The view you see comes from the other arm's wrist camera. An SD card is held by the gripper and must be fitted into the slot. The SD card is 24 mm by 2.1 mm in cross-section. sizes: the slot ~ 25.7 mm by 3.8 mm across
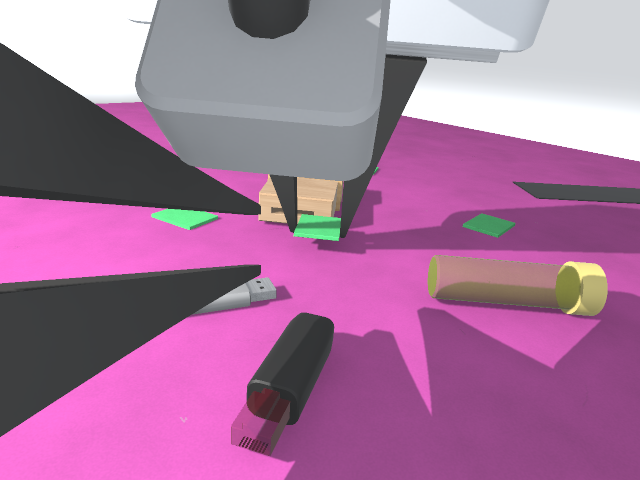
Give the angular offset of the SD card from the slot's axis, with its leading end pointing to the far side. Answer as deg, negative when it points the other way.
2
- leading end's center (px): (322, 217)
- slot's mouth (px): (292, 212)
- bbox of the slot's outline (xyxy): [271, 207, 314, 217]
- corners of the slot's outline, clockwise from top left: (271, 207), (314, 211), (313, 217), (271, 213)
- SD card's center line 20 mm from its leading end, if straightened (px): (318, 230)
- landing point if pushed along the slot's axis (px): (322, 215)
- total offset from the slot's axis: 18 mm
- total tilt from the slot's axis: 2 deg
